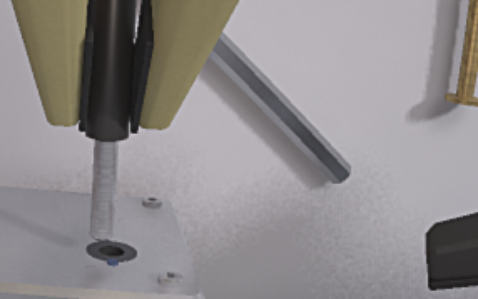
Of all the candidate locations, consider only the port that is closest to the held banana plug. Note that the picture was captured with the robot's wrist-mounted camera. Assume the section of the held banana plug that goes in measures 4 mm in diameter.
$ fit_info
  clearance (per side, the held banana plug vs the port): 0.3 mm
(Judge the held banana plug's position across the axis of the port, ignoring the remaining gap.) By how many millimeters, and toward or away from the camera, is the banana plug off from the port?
3 mm toward the camera.

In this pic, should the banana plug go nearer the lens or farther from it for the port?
Farther

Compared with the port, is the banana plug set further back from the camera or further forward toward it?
Further forward

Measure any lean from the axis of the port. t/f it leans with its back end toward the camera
true

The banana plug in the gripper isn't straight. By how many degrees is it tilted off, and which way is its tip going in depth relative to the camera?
2°, tip away from the camera

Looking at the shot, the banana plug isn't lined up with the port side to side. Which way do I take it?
Right

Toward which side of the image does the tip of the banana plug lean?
Right
